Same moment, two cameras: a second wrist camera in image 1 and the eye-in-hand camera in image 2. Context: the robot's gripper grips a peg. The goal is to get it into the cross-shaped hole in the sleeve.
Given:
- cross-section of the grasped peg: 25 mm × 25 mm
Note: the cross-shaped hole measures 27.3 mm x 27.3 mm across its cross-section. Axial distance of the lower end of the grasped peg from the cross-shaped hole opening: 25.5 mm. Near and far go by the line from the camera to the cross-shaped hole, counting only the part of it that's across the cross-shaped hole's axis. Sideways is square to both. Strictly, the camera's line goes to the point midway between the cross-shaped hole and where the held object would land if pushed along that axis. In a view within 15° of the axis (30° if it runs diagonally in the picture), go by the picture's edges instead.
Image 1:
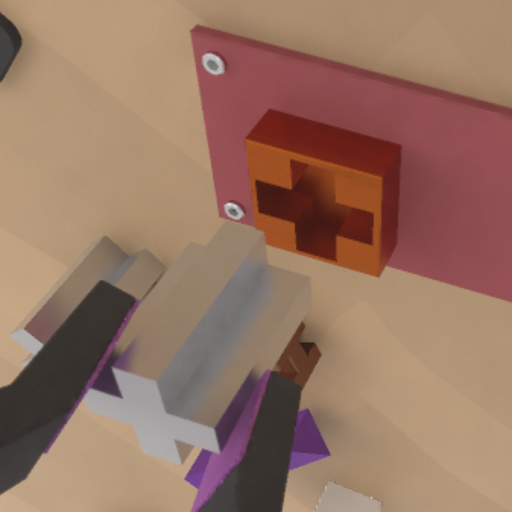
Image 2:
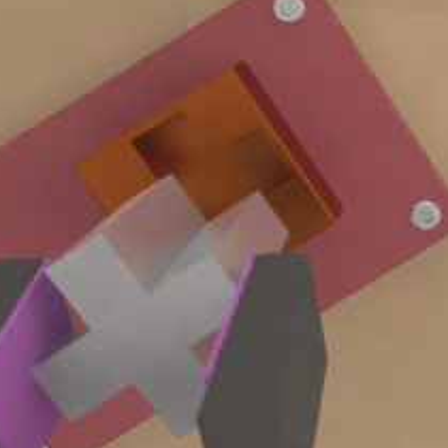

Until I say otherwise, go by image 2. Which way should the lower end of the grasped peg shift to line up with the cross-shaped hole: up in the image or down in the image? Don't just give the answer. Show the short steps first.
Leading end at (201, 258), cross-shaped hole at (205, 195)
Gap along the axis ≈ 25.5 mm
Pushed straight in, it lands at (233, 218)
Its miss has a component of 23.6 px down in the image
Scale that way ≈ 5.96 px/mm
Offset = 23.6 / 5.96 = 4.0 mm
Final answer: up
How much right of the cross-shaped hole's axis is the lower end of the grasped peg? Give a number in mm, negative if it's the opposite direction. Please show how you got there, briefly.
Leading end at (201, 258), cross-shaped hole at (205, 195)
Gap along the axis ≈ 25.5 mm
Pushed straight in, it lands at (233, 218)
Its miss has a component of 26.6 px right
Scale that way ≈ 6.26 px/mm
Offset = 26.6 / 6.26 = 4.2 mm
Final answer: +4.2
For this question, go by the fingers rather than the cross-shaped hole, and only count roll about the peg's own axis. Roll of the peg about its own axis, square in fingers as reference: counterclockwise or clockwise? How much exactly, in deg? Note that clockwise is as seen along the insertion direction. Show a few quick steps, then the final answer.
Across its leading end, its midline runs from (148, 188) to (252, 327)
Square in the fingers, that would run from (193, 173) to (208, 341)
So it's rolled about 31° counterclockwise
Final answer: counterclockwise, 31 degrees
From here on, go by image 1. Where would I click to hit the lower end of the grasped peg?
(252, 272)
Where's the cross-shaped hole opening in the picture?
(314, 212)
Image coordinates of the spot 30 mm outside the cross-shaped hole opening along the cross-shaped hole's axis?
(251, 309)
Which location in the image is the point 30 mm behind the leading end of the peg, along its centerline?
(169, 390)
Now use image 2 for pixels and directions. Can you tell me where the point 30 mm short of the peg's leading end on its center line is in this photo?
(153, 322)
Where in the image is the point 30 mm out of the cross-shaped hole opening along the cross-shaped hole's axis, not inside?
(161, 240)
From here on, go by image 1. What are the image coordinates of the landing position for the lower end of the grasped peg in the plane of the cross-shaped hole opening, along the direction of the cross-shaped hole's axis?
(306, 191)
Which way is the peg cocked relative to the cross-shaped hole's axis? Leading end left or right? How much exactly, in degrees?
right, 1 degree
